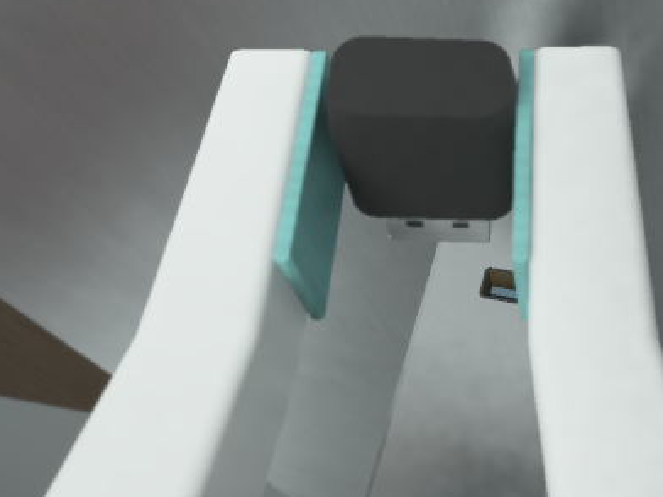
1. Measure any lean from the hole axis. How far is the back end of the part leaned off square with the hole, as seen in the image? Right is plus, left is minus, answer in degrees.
3°

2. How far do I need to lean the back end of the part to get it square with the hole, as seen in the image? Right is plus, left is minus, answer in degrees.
-3°

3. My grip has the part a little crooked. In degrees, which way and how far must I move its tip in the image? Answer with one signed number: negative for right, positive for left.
-3°

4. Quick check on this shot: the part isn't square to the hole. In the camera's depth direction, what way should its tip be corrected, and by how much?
Toward the camera, 6°

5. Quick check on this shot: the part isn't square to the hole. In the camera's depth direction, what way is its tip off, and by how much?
Away from the camera, 6°

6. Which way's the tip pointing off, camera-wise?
Away from the camera.

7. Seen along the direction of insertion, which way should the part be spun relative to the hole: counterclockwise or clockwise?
It should be spun clockwise.

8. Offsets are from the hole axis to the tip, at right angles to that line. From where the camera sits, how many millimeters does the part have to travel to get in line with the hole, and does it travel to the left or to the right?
9 mm, to the right

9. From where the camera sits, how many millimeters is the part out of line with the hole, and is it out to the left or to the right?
9 mm, to the left

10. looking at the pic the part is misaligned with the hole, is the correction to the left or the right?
to the right

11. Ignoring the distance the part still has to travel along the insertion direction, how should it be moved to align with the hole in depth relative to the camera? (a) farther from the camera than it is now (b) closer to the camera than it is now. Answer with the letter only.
a
